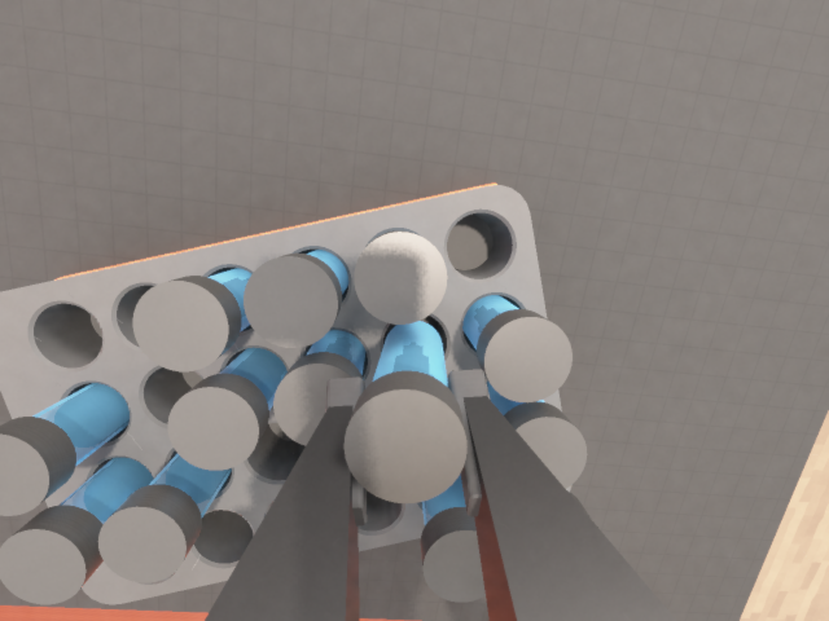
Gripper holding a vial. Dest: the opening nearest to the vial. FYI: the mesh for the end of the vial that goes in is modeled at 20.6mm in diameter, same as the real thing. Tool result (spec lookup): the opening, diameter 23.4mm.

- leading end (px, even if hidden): (413, 347)
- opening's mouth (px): (415, 344)
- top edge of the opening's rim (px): (415, 313)
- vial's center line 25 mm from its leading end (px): (411, 369)
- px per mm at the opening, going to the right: 2.8
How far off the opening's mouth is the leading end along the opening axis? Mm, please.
Hard to tell from nearly end-on: about 0 to 13 mm. A side view would settle it.
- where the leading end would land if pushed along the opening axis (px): (413, 345)
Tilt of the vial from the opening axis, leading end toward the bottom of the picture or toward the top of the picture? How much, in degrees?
0°
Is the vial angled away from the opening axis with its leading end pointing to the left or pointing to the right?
right
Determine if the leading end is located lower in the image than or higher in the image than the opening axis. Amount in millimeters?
0.2 mm lower
